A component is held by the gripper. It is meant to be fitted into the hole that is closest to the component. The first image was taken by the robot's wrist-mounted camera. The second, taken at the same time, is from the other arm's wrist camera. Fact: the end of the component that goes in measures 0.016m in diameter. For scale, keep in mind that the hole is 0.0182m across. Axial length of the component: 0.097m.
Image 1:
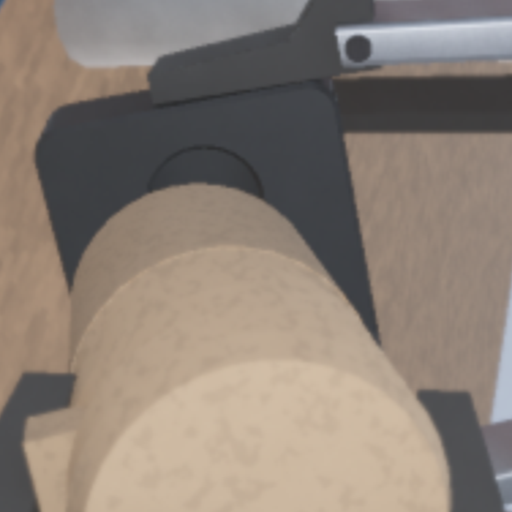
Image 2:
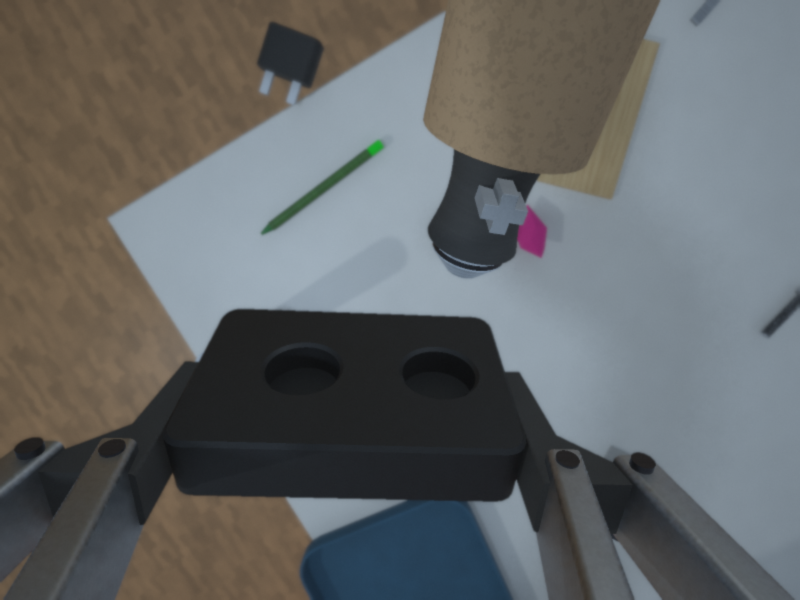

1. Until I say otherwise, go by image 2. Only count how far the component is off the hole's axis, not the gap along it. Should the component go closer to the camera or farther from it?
Closer
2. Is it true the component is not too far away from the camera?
No
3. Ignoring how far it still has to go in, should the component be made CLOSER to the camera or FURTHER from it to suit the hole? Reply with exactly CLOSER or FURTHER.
CLOSER
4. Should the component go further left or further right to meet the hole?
left
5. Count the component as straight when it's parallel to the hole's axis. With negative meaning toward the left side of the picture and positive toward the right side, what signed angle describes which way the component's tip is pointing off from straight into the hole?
-8°
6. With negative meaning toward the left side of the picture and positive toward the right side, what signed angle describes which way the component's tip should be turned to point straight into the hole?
+8°
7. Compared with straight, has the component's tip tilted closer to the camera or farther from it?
Farther from the camera.
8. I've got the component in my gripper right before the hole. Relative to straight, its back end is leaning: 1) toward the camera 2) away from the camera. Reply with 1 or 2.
1
